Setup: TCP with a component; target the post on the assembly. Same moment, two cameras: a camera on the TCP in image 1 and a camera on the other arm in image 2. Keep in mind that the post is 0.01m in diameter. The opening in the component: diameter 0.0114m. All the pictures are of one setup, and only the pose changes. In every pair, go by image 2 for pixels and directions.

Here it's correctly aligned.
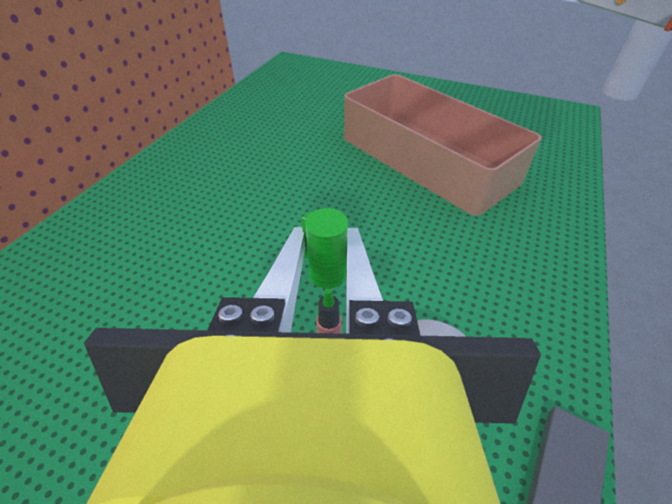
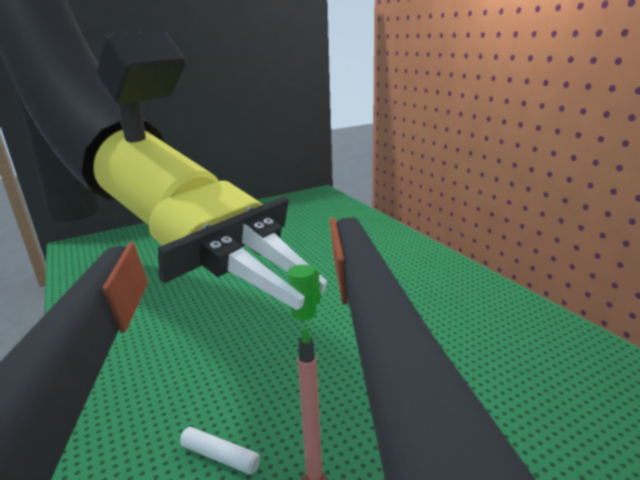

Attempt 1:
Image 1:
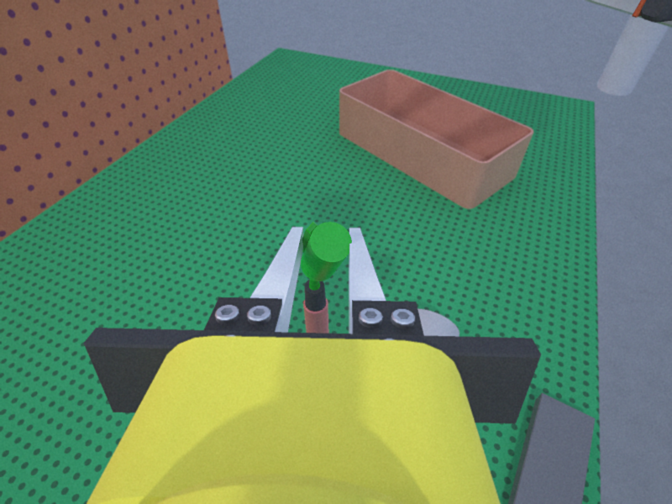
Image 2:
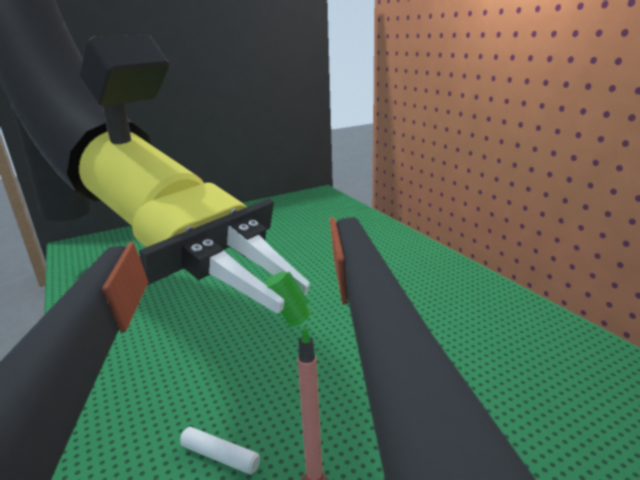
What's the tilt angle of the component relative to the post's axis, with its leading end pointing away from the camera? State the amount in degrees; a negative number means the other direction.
-8

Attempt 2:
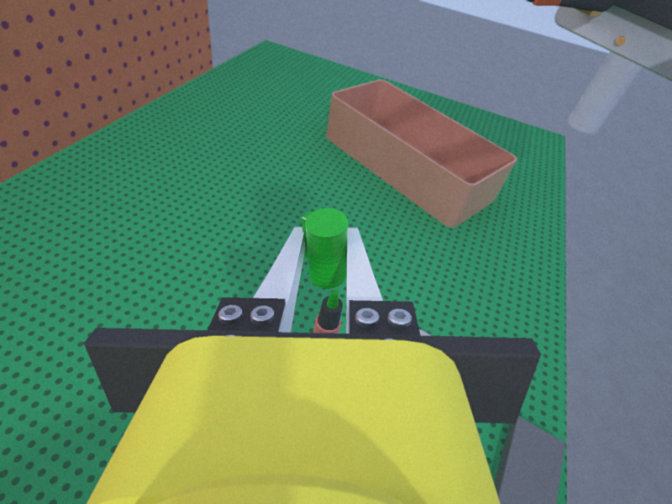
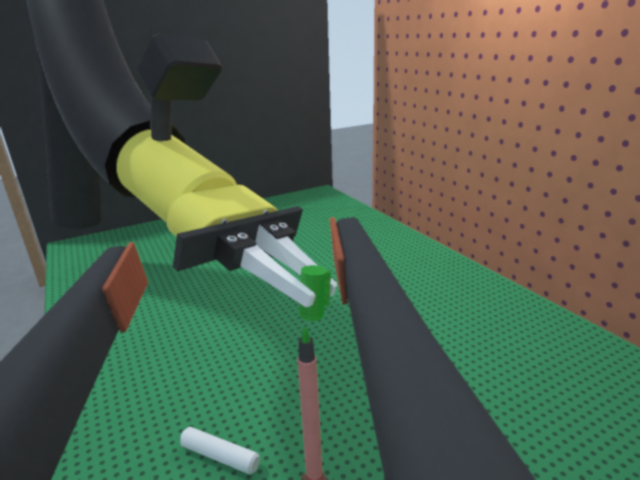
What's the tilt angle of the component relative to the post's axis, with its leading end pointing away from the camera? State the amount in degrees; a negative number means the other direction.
-6
